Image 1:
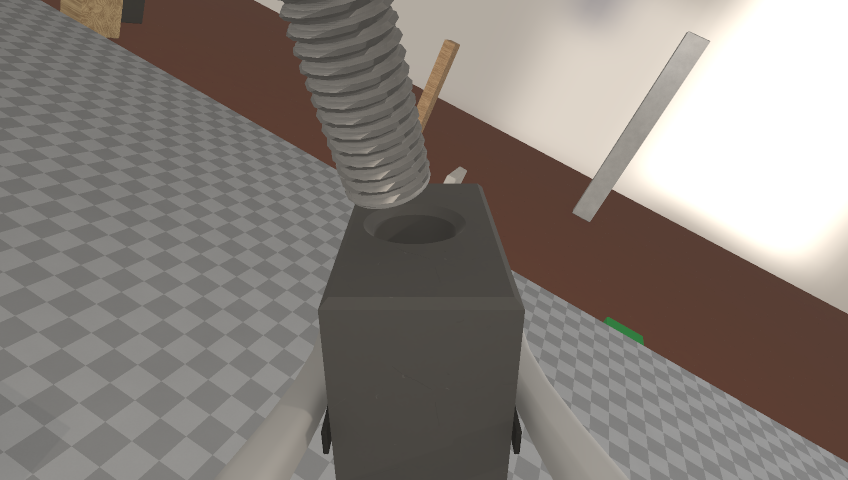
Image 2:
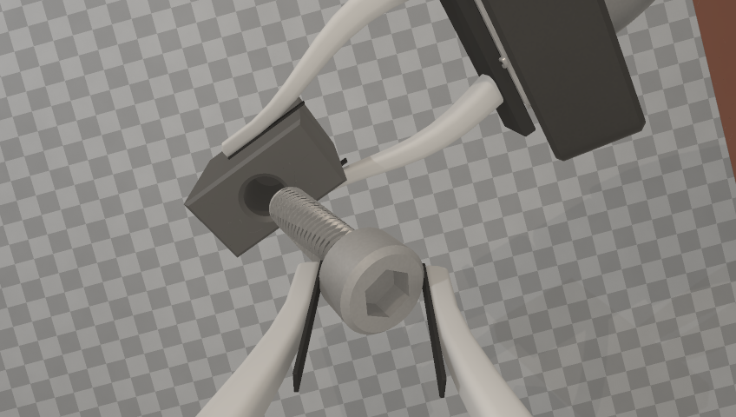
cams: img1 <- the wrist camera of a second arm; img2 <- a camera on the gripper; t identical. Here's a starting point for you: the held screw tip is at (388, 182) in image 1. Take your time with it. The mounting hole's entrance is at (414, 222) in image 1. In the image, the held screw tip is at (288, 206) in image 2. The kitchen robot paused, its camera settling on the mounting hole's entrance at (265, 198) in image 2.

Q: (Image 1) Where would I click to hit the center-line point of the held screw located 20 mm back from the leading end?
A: (358, 78)

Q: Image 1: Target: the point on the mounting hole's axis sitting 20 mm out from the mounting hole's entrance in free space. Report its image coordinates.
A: (414, 123)

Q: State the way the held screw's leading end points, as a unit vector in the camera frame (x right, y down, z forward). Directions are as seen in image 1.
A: [0.18, 0.71, 0.68]

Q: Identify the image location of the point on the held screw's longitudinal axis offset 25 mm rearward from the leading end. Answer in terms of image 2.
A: (315, 230)

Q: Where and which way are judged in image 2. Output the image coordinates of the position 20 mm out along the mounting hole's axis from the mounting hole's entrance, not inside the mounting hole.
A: (262, 219)

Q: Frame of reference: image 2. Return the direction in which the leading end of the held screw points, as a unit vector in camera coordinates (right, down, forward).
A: [-0.51, -0.32, 0.80]

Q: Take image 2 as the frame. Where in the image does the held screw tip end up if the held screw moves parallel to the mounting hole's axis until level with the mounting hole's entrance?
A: (288, 195)

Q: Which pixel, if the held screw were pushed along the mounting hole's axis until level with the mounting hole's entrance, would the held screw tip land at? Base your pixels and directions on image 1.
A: (390, 238)

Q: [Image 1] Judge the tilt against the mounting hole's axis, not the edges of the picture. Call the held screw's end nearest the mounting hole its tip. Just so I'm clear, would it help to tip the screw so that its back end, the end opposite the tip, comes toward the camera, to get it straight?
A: No

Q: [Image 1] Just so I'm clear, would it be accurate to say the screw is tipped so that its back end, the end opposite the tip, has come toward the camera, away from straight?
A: Yes

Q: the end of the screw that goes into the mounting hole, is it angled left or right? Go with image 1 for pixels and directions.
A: right

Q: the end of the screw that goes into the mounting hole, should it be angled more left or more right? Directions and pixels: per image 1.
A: left

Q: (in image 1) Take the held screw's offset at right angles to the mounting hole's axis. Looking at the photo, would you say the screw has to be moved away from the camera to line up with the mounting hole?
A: Yes

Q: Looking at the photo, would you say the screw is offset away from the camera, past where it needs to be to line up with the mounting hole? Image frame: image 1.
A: No
